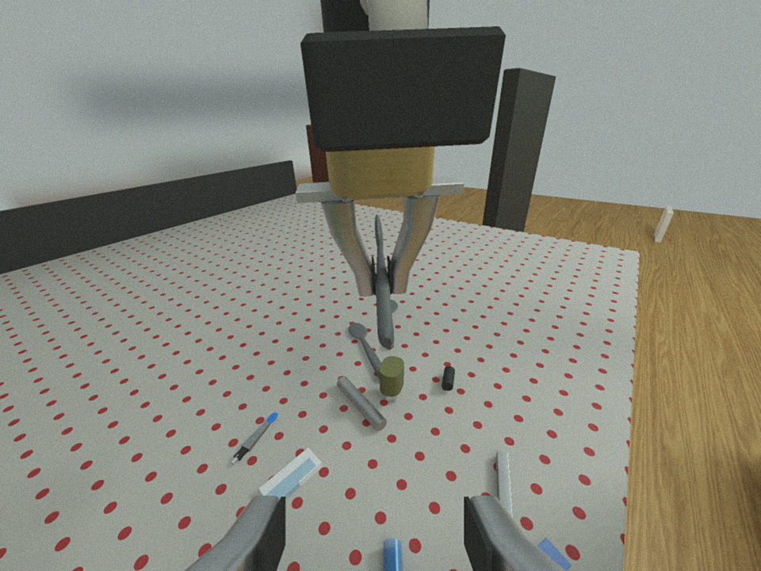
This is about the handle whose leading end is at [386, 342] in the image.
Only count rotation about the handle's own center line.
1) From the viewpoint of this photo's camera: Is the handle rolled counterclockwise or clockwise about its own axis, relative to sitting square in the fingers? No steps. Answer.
counterclockwise
